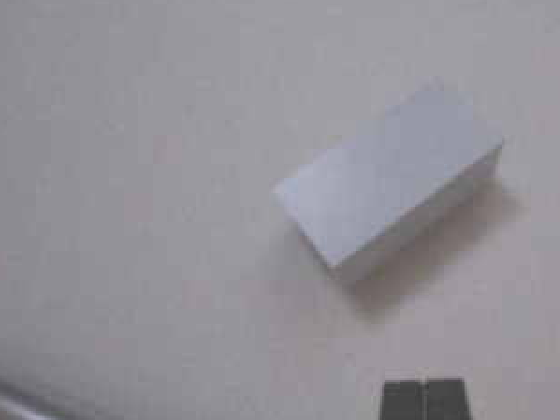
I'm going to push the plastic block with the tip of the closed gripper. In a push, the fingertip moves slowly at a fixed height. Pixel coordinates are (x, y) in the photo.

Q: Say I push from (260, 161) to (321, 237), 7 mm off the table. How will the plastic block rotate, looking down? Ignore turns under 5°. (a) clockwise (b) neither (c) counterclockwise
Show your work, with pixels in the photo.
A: In the photo, it goes mostly down.
The center of mass is at (392, 182). Projected to the push's height, it's at (393, 192).
The push's line passes left of the center of mass.
Pushing down, left of the center of mass, turns it counterclockwise.
Answer: c
